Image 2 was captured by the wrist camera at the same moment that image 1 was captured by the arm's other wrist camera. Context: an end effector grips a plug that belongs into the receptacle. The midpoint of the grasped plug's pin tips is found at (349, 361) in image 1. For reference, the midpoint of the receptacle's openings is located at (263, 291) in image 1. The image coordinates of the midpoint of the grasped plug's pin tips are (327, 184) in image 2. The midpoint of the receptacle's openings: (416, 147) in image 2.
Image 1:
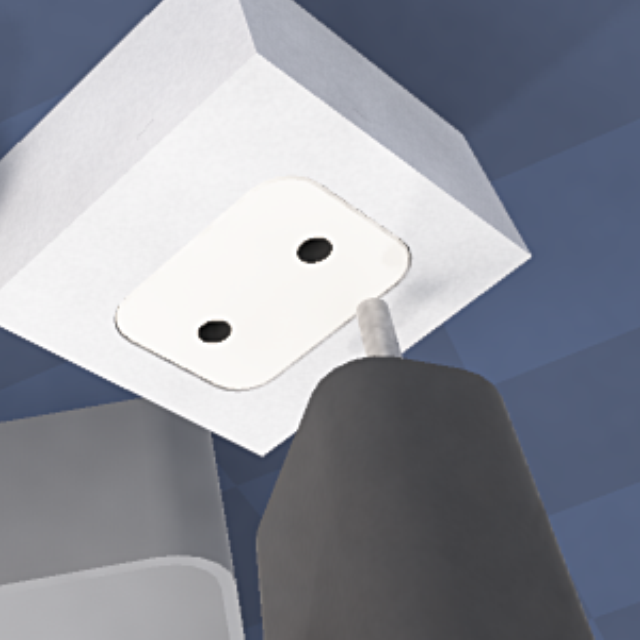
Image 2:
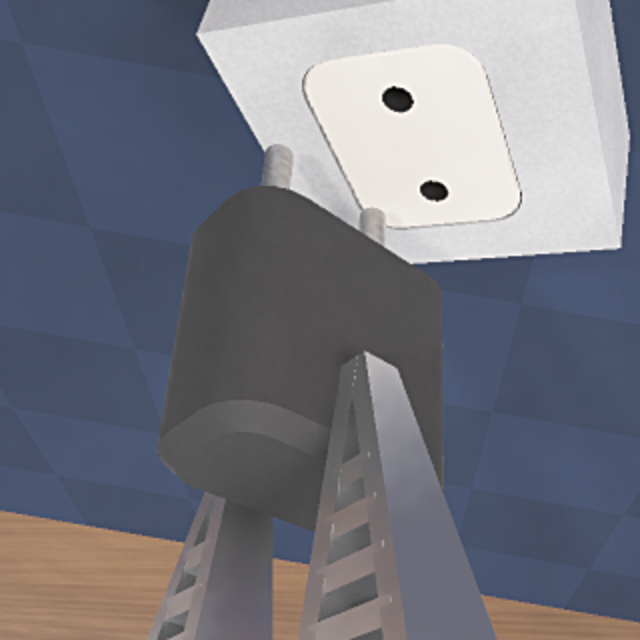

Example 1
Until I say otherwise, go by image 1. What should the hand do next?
Tilt the plug's tail end 5° right and 8° away from the camera, pivoting on its tip. Roll it 29° clockwise, as seen from its tail end. Shift the plug 0.009 m left and 0.012 m towards the camera. Then slide it straight in.
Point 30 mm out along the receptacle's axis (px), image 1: (316, 502)
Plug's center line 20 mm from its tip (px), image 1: (377, 487)
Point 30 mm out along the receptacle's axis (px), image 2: (382, 300)
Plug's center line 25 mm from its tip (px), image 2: (318, 307)
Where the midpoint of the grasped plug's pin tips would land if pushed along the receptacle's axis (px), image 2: (334, 161)
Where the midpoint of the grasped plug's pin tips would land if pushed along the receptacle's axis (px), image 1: (340, 331)

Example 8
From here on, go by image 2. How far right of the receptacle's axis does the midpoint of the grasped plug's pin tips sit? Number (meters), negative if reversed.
-0.012
